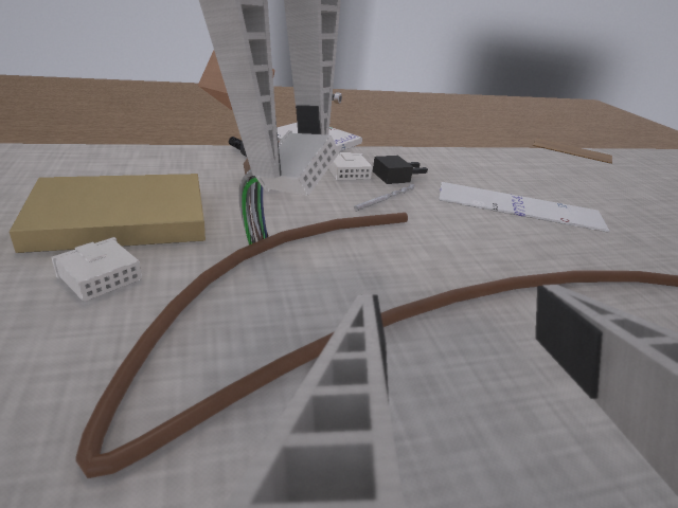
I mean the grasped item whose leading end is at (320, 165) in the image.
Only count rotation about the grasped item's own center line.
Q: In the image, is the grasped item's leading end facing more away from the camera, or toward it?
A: toward
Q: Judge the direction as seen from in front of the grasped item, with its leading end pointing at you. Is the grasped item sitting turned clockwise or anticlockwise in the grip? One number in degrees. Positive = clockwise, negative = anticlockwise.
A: -32
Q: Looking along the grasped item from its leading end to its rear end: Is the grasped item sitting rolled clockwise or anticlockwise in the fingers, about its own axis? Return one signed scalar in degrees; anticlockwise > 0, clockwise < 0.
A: 32
